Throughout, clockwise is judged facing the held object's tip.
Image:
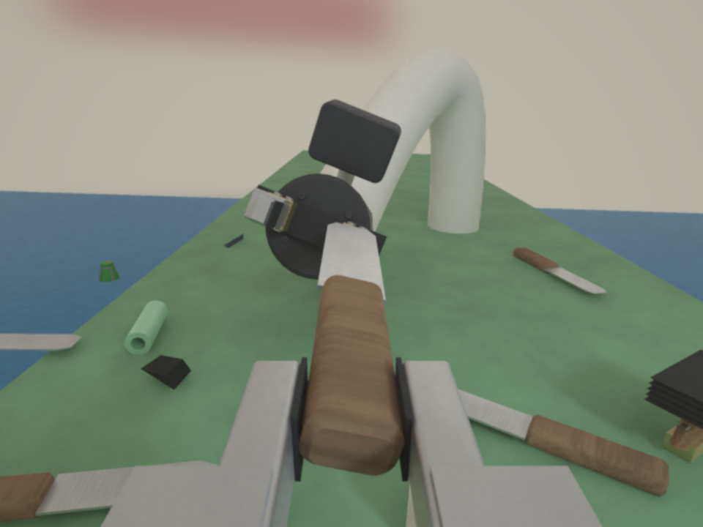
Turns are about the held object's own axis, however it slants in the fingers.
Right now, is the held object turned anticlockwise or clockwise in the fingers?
anticlockwise
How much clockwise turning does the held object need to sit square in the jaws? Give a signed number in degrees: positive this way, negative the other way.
13.9
